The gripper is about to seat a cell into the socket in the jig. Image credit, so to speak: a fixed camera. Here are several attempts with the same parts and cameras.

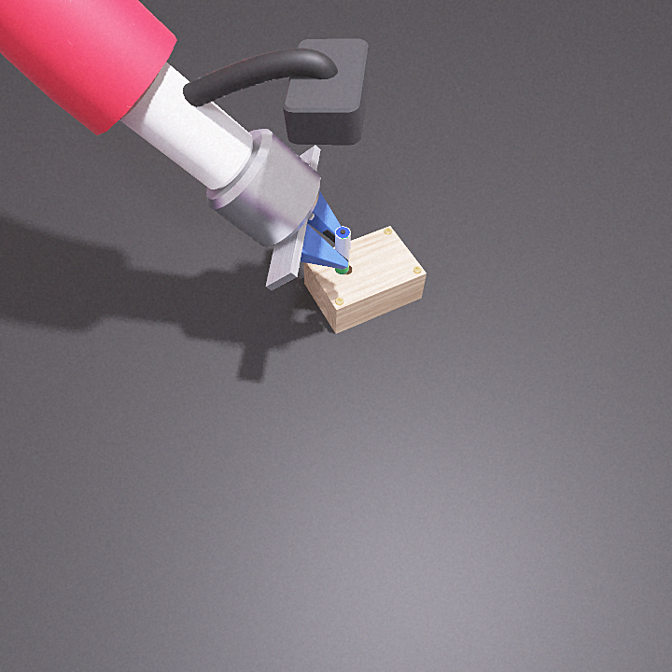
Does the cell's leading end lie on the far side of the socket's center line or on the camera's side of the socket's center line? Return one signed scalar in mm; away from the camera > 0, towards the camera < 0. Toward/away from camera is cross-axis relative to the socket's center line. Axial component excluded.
-28

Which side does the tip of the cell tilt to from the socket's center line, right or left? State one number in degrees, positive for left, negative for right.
0

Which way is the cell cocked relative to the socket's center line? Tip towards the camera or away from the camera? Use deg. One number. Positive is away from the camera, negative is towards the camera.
6
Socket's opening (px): (345, 269)
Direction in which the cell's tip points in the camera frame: [-0.01, 0.47, 0.88]

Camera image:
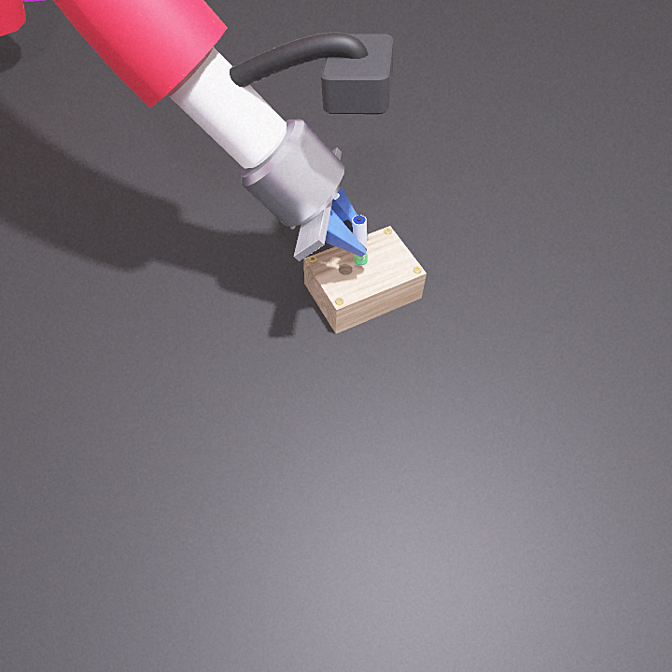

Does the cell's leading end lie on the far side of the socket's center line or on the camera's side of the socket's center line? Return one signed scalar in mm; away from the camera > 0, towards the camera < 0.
-1

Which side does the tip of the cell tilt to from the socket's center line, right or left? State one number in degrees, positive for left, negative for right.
-5

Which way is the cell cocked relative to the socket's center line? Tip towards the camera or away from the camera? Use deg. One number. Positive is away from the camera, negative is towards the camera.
-3
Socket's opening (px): (345, 269)
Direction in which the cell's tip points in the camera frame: [0.06, 0.60, 0.80]

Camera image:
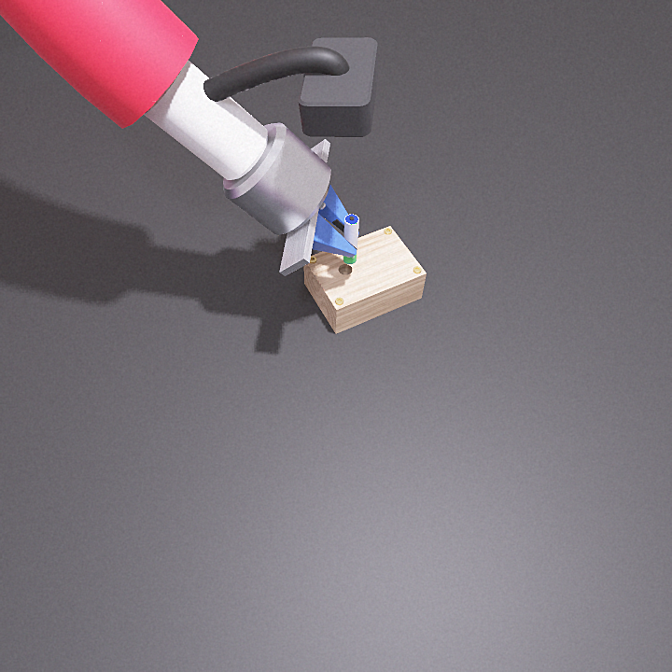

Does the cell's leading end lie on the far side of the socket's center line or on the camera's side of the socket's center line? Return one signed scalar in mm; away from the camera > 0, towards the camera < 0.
-8

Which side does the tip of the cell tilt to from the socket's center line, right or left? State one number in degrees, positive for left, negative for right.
0

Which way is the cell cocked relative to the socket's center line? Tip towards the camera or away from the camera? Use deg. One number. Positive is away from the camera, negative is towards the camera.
0
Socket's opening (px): (345, 269)
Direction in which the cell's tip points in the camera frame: [-0.02, 0.56, 0.83]

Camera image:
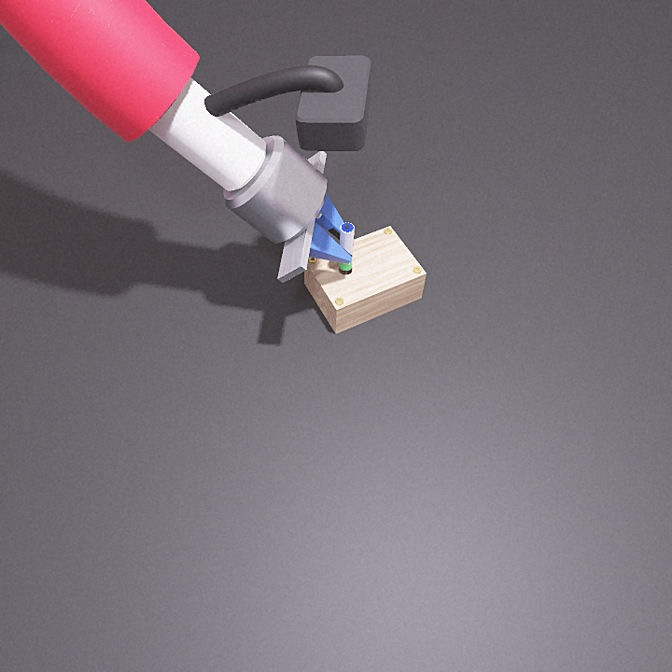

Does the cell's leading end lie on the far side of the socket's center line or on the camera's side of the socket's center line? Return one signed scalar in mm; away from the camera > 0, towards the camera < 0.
0

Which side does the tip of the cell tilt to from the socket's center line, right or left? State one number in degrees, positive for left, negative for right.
0

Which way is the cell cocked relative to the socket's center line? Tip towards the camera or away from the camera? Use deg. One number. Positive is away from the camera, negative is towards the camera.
0
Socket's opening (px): (345, 269)
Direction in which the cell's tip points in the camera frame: [-0.02, 0.56, 0.83]

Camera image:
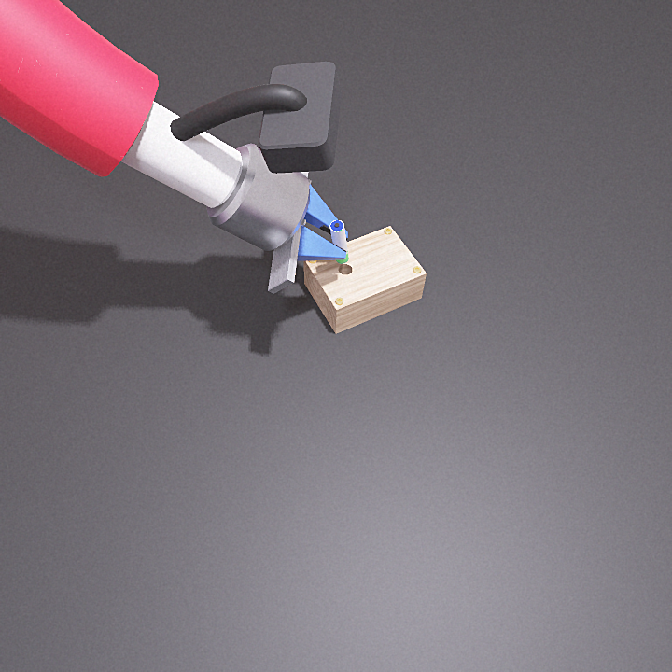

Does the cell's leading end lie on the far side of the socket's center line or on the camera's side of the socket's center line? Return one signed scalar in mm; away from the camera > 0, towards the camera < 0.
0

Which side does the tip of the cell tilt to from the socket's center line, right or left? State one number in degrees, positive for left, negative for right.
-6

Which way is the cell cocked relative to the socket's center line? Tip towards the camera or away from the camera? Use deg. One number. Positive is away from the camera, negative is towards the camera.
8
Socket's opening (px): (345, 269)
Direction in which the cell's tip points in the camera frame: [0.10, 0.44, 0.89]

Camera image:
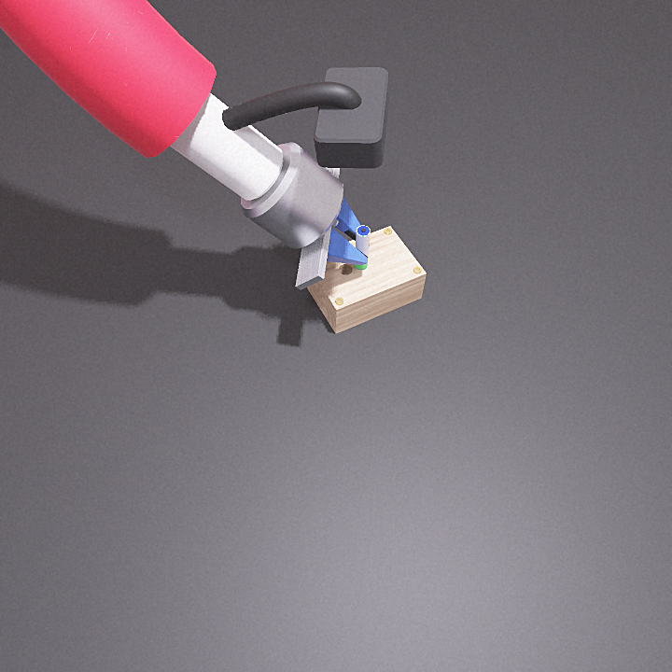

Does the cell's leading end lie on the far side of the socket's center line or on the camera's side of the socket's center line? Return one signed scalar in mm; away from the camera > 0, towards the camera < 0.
5

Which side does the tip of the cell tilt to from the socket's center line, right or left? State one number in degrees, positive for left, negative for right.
0

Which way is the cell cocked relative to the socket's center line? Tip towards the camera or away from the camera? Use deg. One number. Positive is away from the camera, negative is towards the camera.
5
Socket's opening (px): (345, 269)
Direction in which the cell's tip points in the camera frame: [0.00, 0.50, 0.87]
